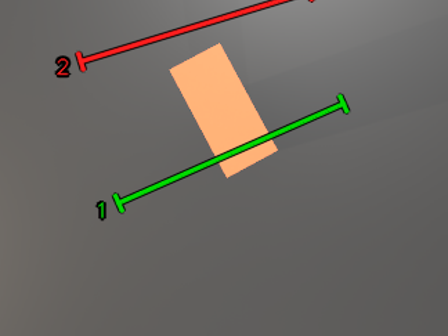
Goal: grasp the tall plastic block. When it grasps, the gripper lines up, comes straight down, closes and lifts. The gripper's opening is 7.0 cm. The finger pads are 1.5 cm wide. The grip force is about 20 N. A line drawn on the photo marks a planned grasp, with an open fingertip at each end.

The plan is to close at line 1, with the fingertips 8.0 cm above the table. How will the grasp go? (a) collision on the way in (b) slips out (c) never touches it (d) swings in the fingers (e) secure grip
e
